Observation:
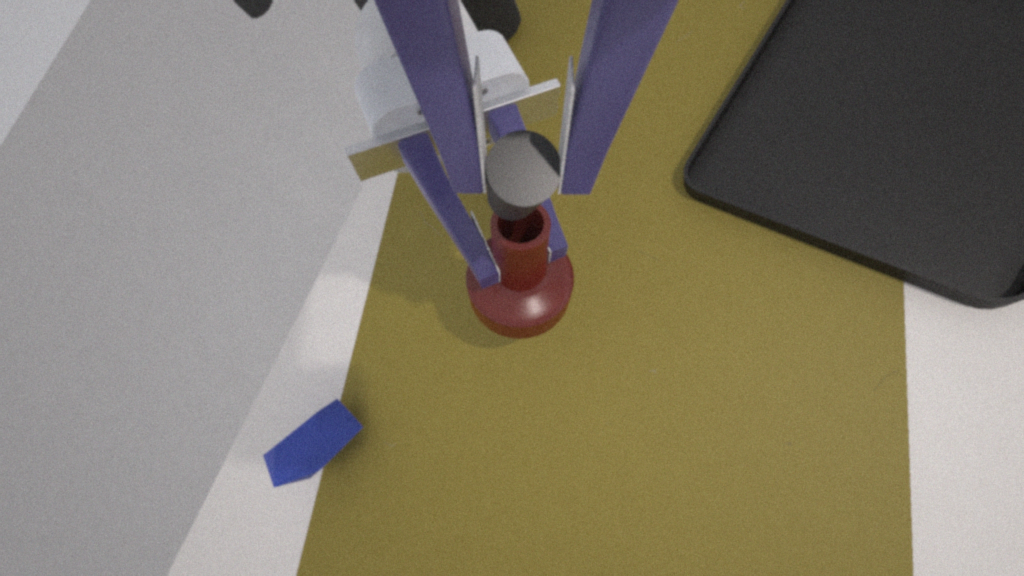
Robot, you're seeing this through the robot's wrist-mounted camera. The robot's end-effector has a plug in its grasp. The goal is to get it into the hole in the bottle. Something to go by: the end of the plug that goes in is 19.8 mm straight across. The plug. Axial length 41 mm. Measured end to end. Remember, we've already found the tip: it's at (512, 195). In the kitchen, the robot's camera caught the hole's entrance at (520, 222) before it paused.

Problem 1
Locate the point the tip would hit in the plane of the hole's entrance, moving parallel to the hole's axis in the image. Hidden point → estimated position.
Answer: (512, 229)
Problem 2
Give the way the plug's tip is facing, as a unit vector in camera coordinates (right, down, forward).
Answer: [-0.08, -0.03, 1.00]
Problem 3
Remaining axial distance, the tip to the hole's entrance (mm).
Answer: 23.6 mm
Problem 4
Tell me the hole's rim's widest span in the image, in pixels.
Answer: 47 px
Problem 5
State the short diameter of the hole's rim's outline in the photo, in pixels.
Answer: 40 px
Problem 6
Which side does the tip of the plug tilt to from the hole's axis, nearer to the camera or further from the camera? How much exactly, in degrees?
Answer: further, 26°
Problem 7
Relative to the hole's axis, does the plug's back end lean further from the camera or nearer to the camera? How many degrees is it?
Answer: nearer, 26°
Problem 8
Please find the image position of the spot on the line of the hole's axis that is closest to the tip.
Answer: (520, 188)
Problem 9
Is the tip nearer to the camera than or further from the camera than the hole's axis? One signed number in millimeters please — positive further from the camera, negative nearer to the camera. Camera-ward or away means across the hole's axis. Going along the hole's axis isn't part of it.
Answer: -3.2
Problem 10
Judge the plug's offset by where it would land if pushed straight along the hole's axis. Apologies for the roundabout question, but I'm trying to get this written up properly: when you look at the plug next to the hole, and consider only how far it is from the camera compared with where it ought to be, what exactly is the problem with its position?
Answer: It's too close to the camera
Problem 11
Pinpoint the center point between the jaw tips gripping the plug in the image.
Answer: (522, 178)
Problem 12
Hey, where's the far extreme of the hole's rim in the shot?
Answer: (520, 203)
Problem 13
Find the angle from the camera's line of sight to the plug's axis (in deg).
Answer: 11°
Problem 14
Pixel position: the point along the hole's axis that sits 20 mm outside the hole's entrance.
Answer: (520, 193)
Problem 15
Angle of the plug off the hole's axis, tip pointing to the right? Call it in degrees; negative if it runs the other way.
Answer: -5
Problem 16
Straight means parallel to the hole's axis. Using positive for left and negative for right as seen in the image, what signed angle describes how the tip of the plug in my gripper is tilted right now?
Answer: 5°
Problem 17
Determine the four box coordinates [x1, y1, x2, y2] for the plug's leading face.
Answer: [487, 170, 537, 220]
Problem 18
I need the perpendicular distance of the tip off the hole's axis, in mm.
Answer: 4.6 mm
